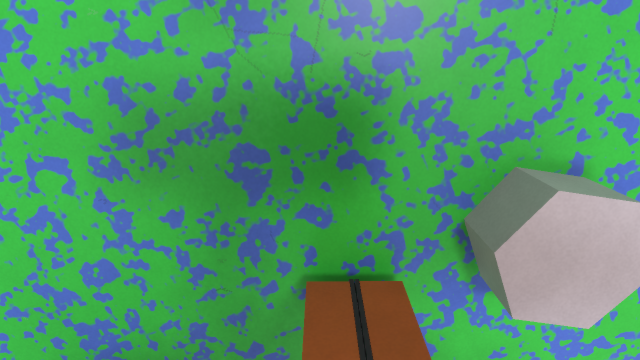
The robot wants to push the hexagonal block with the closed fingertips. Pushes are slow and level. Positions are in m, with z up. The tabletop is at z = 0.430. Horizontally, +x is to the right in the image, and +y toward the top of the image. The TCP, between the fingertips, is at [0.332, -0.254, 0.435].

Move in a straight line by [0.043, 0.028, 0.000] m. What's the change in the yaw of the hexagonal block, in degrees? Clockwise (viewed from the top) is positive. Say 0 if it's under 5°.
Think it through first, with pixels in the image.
The push goes from [353, 297] to [510, 211].
In the image, it goes mostly right.
The center of mass is at [550, 244]. Projected to the push's height, it's at [539, 235].
The push's line passes above the center of mass.
Pushing right, above the center of mass, turns it clockwise.
Answer: 29
